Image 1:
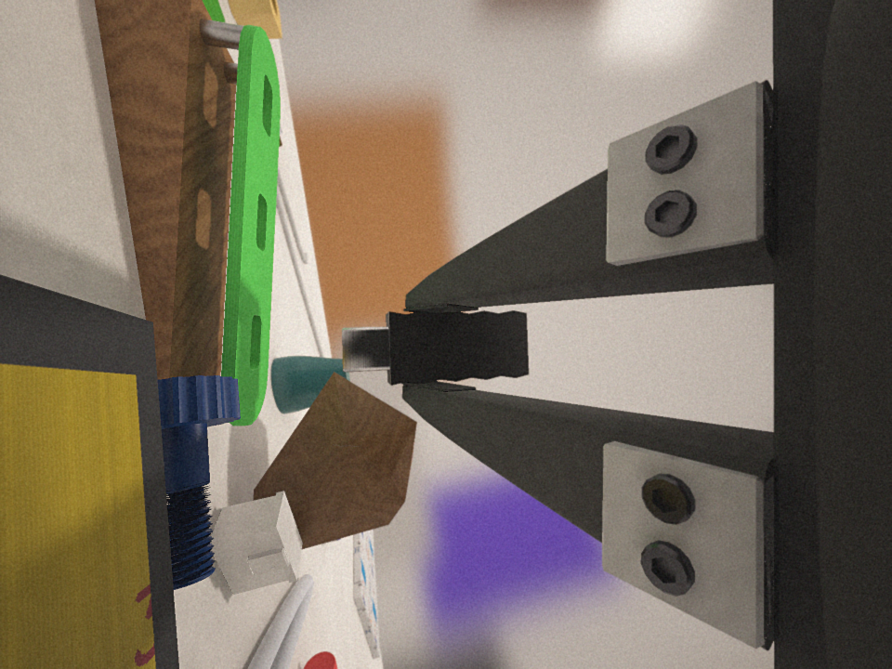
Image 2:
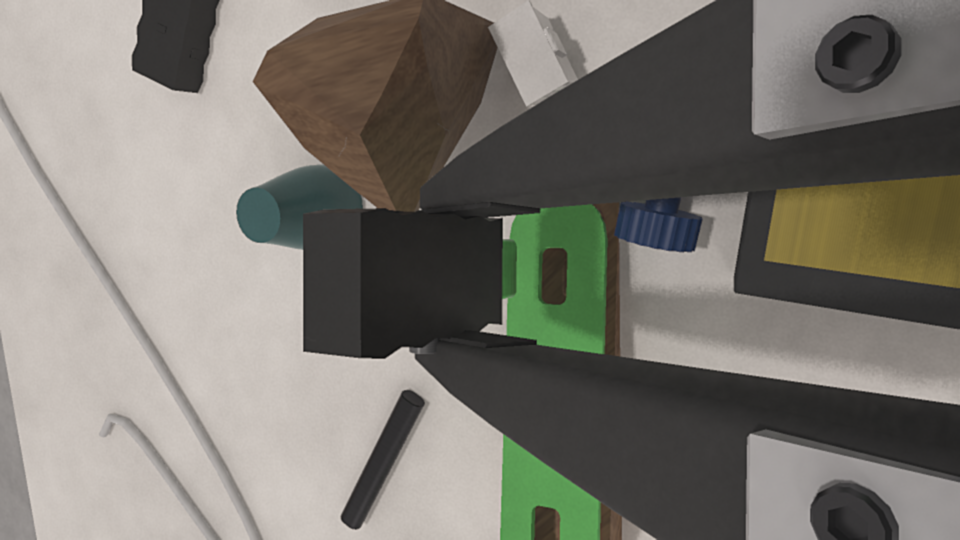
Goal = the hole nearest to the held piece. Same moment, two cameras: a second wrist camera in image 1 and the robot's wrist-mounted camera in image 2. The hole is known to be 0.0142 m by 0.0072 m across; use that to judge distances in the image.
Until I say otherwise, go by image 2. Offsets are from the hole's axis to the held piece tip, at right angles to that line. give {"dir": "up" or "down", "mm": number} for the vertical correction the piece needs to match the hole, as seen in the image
{"dir": "down", "mm": 1}
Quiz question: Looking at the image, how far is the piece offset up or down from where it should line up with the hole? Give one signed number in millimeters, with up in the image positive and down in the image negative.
+1 mm
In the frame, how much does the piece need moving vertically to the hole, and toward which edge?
1 mm, toward the bottom edge
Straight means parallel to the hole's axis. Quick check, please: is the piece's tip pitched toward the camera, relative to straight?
Yes
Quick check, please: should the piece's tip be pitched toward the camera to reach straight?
No
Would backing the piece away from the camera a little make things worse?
Yes
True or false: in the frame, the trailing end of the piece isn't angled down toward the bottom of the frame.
False
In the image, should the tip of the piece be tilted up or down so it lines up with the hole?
down
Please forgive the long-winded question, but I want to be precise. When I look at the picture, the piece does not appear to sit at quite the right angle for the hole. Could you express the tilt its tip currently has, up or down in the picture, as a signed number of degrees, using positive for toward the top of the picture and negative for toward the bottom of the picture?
+4°
